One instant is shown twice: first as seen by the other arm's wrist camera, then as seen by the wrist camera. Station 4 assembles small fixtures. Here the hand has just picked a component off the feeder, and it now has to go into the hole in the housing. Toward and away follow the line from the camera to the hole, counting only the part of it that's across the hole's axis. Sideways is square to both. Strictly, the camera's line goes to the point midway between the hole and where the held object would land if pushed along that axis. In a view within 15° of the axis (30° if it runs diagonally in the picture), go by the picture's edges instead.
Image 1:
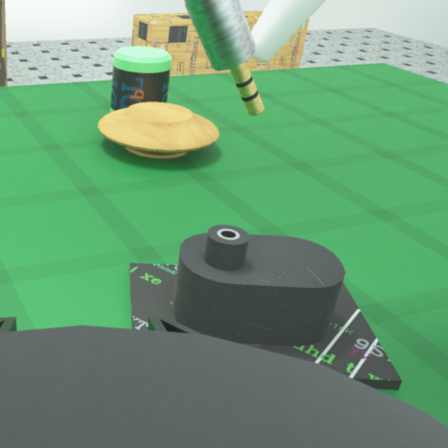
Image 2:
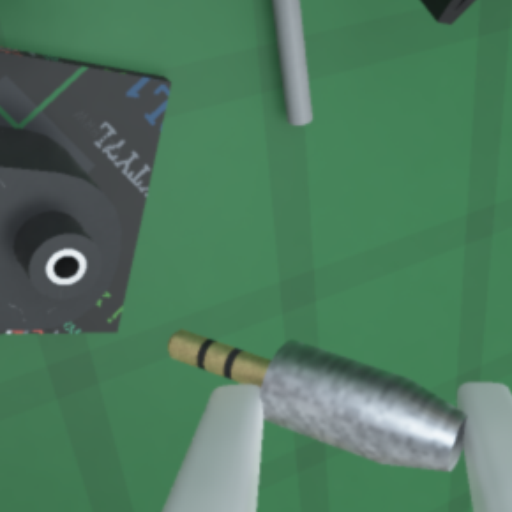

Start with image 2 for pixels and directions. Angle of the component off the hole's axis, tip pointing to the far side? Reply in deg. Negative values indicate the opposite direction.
-15
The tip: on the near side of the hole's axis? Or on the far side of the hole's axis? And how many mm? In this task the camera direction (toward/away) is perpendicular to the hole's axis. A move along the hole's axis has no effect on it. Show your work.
Image 2: tip at [174, 342], hole at [66, 267]
Image 1: tip at [256, 112], hole at [228, 234]
Let g be the gap along the axis, d the offset away from image 2's camera, and s the offset to the right in image 2
s ≈ 5.3 mm
In image 2 it looks 13.4 mm out along the axis: 0.54 g + 0.84 d - 0.03 s = 13.4
In image 1 it looks 26.6 mm out along the axis: 0.89 g + 0.26 d - 0.38 s = 26.6
Solving: g = 33.8 mm, d = -5.6 mm
Final answer: 5.6 mm to the near side
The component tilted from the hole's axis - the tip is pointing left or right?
Left
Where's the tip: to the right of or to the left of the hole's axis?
Right
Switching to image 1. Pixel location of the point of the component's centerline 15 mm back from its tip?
[232, 52]
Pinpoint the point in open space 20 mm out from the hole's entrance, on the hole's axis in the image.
[241, 159]
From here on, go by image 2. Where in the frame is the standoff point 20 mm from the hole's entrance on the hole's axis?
[116, 338]
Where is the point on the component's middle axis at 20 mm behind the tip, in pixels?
[330, 397]
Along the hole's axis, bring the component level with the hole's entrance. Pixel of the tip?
[78, 218]
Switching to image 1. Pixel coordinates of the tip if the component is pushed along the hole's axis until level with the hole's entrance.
[231, 249]
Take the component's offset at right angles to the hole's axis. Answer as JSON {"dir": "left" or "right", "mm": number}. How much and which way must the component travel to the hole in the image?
{"dir": "left", "mm": 1.5}
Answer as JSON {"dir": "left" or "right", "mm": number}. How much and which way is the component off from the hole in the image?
{"dir": "right", "mm": 1.5}
